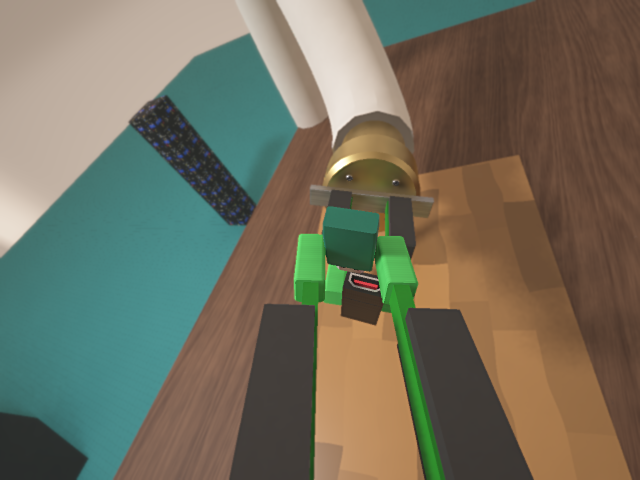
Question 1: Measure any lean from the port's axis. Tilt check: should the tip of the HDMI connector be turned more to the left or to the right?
left
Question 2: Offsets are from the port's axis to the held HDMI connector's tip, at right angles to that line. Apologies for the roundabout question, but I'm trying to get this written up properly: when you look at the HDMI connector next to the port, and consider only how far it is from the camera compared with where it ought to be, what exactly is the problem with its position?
It's too far from the camera
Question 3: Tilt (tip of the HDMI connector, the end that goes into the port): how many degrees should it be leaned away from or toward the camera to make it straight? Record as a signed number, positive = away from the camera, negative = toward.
-7°
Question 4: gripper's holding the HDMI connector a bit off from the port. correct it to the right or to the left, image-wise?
to the right
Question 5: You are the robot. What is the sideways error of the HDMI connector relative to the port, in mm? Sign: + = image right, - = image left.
-8.1 mm
